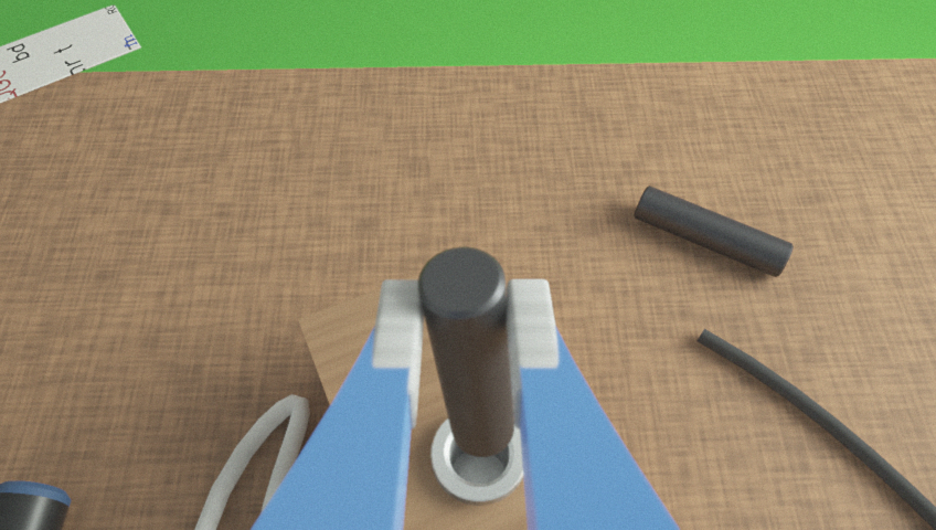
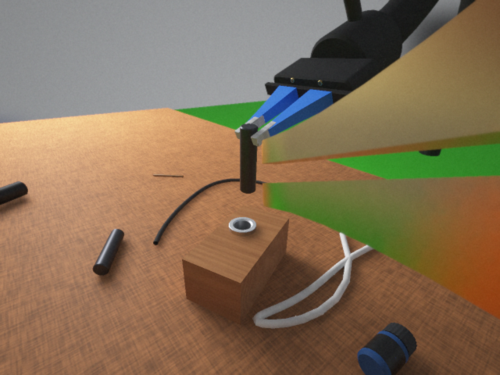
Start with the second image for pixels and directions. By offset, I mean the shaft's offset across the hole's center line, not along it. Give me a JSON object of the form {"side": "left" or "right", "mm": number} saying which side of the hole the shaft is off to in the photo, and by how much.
{"side": "right", "mm": 5}
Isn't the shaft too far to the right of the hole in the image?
Yes
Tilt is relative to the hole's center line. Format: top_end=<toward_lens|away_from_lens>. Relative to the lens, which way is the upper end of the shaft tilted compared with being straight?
top_end=toward_lens
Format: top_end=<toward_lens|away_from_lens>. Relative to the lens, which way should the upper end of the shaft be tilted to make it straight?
top_end=away_from_lens
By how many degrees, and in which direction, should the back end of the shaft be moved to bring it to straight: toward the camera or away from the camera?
6°, away from the camera
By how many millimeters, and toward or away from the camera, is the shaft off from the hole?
4 mm away from the camera.
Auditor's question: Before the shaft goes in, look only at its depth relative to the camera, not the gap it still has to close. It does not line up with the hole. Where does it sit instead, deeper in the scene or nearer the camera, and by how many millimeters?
Deeper in the scene, 4 mm
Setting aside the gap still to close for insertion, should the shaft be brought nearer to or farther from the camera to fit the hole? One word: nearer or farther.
nearer
